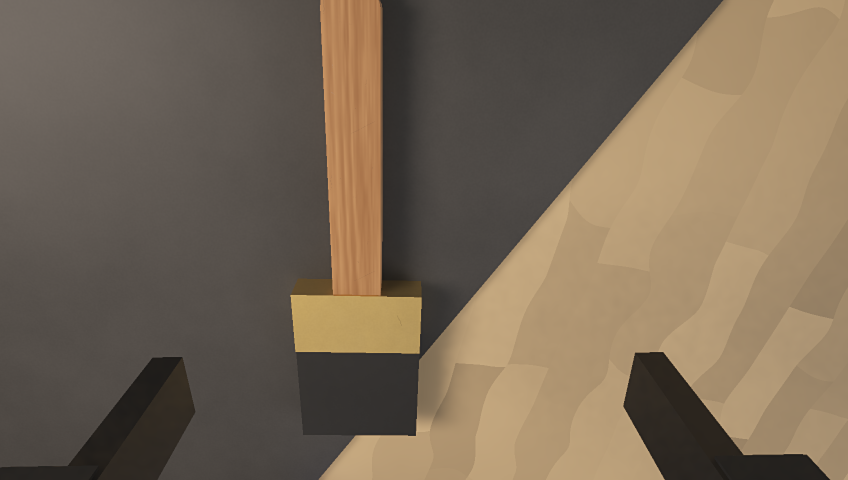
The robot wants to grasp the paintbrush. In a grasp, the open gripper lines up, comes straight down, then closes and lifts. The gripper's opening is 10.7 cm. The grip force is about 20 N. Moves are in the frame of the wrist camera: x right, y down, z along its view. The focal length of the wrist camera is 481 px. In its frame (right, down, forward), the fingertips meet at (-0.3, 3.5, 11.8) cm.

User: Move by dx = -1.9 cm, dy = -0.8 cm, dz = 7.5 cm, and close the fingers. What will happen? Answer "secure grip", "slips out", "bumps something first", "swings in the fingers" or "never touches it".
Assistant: secure grip

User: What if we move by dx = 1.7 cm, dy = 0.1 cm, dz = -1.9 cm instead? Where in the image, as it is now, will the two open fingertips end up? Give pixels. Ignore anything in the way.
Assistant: (228, 416) and (750, 409)

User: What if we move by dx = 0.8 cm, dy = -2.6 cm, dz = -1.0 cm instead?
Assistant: (204, 281) and (681, 278)

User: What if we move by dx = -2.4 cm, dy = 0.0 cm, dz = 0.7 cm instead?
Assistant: (106, 375) and (523, 370)

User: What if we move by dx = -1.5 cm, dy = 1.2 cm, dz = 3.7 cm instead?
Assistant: (197, 386) and (532, 382)

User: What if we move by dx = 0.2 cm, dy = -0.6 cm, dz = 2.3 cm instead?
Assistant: (235, 338) and (601, 334)

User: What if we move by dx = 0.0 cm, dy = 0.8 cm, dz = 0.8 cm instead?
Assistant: (203, 404) and (614, 398)

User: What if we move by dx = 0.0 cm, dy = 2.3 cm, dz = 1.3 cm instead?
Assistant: (213, 453) and (608, 447)

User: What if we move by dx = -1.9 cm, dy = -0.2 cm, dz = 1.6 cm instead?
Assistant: (148, 359) and (534, 355)
